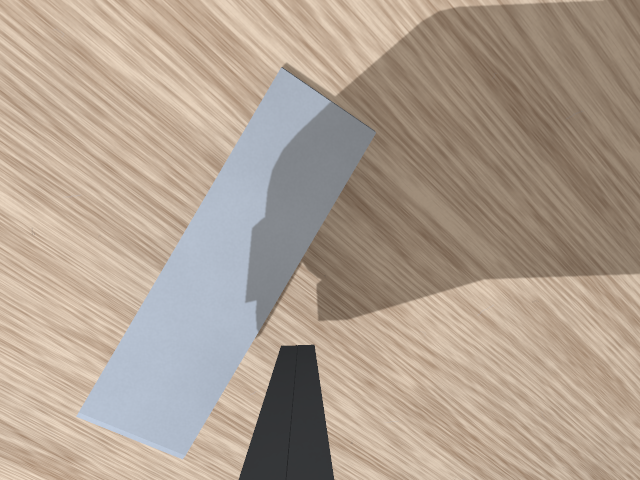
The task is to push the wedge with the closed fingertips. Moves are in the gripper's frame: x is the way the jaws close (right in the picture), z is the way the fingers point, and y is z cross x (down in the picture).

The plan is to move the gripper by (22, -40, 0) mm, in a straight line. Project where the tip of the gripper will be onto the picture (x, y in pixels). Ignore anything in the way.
(368, 248)

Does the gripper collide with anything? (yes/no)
no

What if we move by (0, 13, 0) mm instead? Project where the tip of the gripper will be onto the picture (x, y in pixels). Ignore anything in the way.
(301, 391)

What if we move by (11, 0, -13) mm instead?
(334, 391)

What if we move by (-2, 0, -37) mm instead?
(283, 467)

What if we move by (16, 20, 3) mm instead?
(347, 397)
